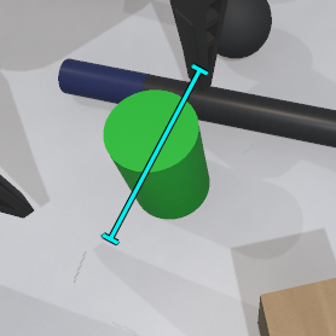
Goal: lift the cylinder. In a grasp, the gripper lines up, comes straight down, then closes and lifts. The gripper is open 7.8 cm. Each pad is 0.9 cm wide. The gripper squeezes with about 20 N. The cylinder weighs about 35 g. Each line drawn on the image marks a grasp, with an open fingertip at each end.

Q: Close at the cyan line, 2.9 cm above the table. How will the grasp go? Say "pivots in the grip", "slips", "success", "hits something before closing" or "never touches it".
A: success
